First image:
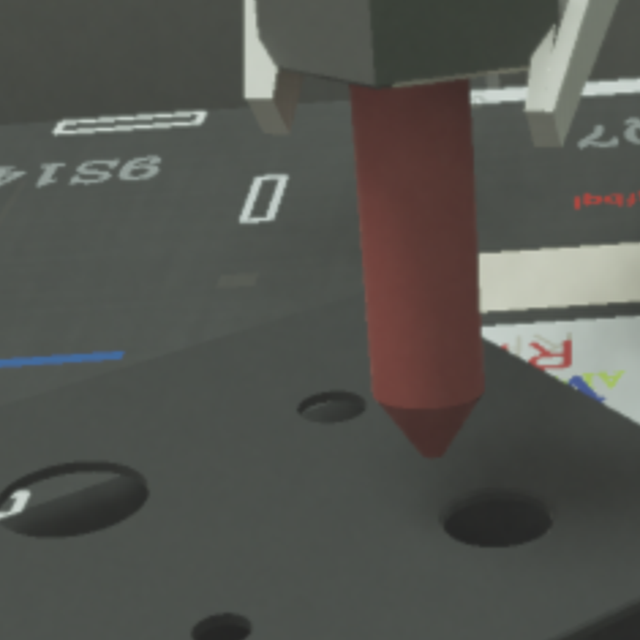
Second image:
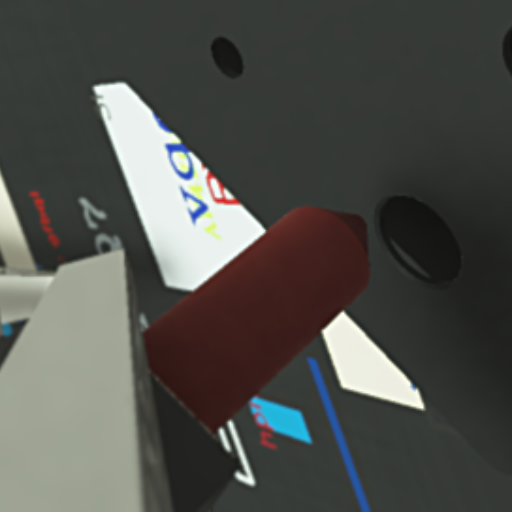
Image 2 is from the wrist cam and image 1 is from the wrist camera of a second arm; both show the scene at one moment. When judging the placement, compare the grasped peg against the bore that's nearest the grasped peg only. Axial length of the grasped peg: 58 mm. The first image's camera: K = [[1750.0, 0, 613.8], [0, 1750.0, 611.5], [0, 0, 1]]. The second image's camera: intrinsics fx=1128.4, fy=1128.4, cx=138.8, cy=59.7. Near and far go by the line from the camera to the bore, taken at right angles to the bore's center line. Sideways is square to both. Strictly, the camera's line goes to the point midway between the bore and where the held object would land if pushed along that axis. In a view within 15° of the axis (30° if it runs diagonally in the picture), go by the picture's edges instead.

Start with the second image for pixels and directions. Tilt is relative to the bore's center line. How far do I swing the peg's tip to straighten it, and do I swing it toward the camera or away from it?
8.2°, toward the camera
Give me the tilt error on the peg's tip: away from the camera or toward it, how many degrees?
Away from the camera, 8.2°
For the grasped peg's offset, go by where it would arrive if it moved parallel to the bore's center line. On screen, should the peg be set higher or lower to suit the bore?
lower
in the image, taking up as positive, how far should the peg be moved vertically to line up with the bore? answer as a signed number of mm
-7 mm
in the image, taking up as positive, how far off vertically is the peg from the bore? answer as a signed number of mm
+7 mm
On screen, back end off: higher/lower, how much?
Lower, 3.8°
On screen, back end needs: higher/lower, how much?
Higher, 3.8°
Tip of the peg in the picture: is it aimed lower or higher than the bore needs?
higher
